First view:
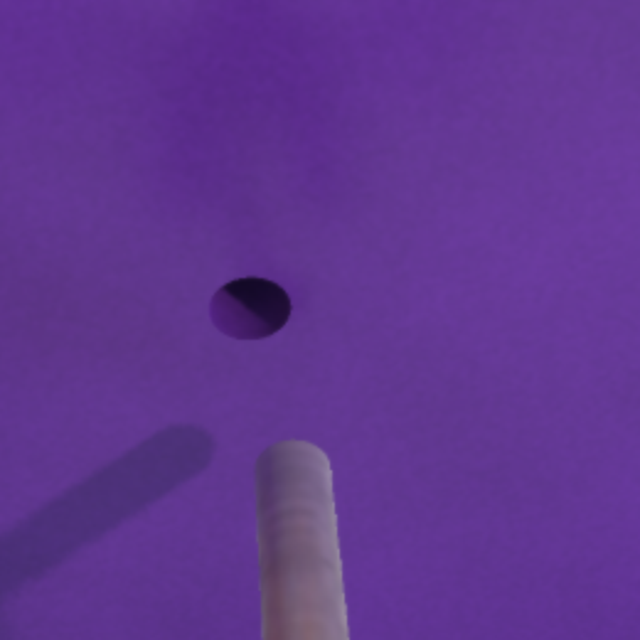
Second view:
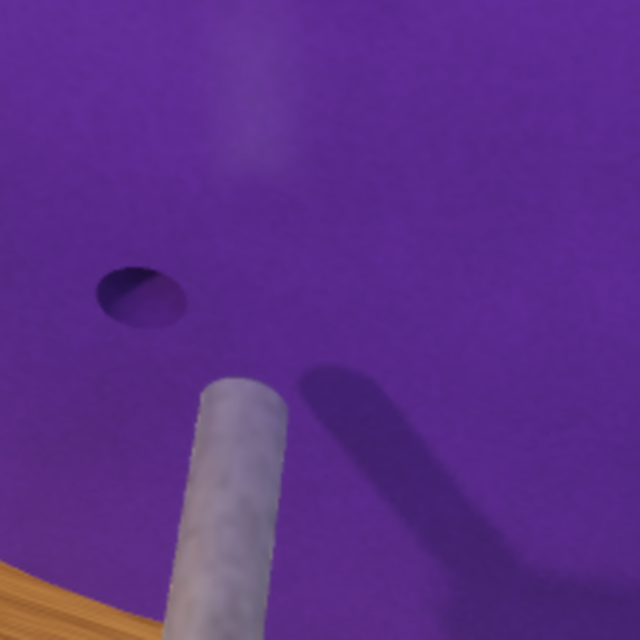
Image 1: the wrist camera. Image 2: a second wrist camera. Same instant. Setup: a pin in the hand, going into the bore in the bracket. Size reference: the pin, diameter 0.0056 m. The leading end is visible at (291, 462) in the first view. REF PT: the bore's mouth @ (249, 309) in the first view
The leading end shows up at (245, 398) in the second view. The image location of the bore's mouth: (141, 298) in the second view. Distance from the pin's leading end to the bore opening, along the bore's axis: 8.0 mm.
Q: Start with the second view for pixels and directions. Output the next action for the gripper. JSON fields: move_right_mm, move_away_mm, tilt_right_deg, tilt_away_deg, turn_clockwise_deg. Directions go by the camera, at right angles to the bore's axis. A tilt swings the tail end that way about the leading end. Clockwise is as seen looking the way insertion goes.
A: {"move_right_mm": -7.5, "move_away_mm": 2.0, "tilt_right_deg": 4, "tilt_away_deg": -1, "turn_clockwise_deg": 0}
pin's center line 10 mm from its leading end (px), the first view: (301, 578)
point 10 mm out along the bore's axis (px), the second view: (125, 428)
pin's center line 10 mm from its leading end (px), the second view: (225, 546)
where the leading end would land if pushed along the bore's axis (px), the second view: (252, 295)
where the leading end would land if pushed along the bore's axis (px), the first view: (282, 378)
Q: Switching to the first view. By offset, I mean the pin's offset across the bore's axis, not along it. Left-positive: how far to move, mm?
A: 2 mm
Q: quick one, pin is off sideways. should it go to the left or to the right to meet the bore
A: to the left
